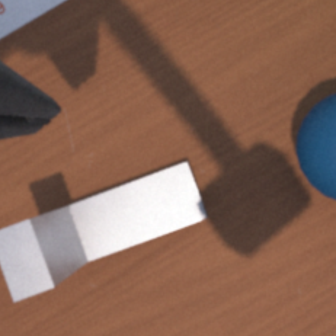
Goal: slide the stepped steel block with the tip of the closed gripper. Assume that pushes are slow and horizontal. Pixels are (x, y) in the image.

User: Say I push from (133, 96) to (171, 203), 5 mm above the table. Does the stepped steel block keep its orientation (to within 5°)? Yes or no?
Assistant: No
